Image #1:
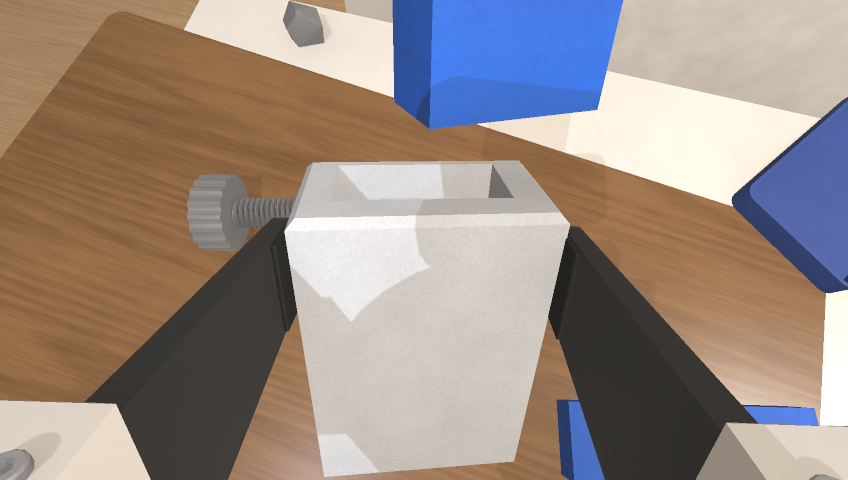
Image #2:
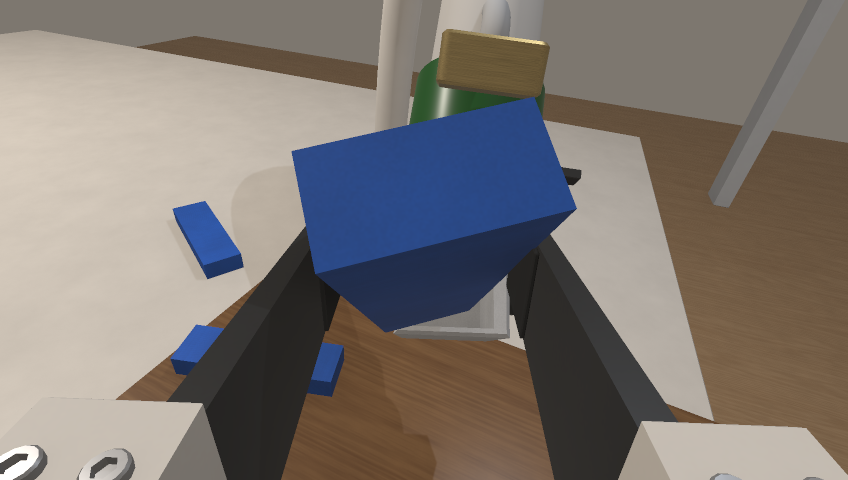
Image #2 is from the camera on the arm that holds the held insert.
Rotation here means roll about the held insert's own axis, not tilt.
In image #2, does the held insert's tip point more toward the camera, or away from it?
Away
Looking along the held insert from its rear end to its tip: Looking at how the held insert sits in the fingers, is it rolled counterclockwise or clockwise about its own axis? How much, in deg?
16.8° counterclockwise
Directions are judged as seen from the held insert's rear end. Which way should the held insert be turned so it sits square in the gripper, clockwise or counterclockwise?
Clockwise
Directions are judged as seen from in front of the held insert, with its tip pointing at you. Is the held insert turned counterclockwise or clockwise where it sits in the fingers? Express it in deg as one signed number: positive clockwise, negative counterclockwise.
16.8
